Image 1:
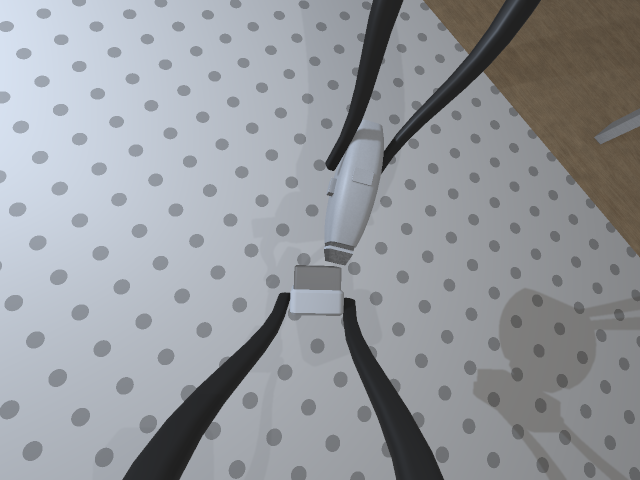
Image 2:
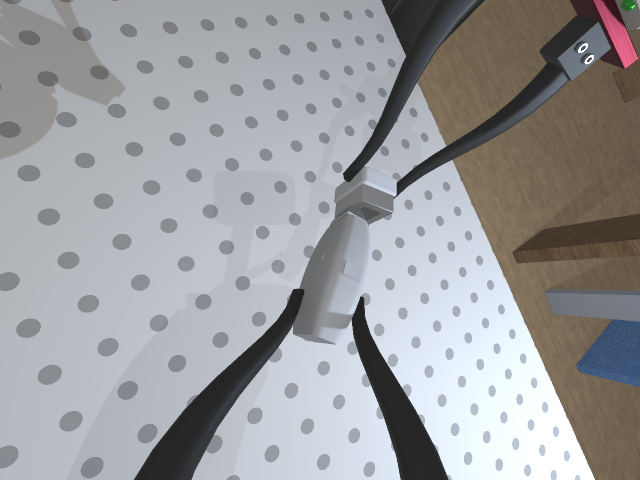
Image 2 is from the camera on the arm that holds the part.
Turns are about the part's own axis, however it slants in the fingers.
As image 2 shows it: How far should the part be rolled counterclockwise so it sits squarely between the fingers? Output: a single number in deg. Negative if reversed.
28.8

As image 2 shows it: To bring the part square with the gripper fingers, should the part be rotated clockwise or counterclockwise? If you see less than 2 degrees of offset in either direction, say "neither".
Counterclockwise

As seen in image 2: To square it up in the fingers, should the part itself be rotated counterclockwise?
Yes

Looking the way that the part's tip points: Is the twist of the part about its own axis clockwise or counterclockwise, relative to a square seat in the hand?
Clockwise
